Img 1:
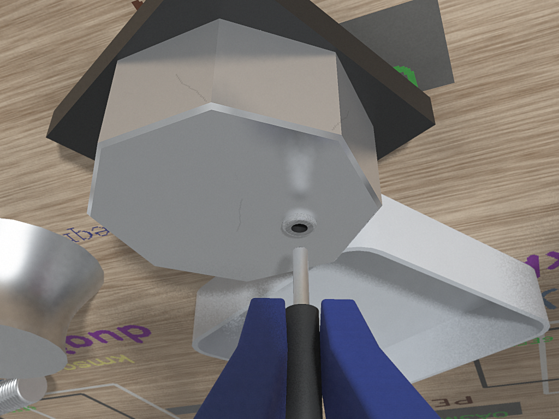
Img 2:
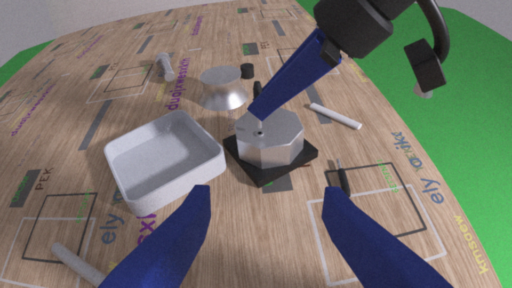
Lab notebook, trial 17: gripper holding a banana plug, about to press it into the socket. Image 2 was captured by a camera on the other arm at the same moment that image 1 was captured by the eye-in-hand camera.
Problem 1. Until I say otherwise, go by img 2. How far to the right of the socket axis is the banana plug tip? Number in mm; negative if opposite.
0.7
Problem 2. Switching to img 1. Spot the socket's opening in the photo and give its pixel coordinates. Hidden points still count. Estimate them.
(299, 228)
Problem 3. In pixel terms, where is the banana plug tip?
(300, 249)
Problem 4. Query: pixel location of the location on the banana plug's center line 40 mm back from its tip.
(303, 400)
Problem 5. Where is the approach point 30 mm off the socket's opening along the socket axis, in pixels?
(301, 331)
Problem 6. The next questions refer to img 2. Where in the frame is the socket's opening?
(259, 132)
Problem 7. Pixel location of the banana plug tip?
(259, 127)
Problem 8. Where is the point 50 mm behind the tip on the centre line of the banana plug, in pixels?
(257, 85)
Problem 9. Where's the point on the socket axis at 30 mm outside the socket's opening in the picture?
(258, 109)
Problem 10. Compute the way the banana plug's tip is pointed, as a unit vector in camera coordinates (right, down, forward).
[0.05, 0.75, 0.66]
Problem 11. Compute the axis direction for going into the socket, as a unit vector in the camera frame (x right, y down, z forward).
[0.05, 0.75, 0.66]
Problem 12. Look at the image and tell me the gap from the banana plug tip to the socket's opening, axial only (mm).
7.2 mm
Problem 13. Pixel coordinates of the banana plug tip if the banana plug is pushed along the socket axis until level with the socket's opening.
(260, 133)
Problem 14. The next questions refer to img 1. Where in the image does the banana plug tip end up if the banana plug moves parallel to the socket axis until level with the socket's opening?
(300, 226)
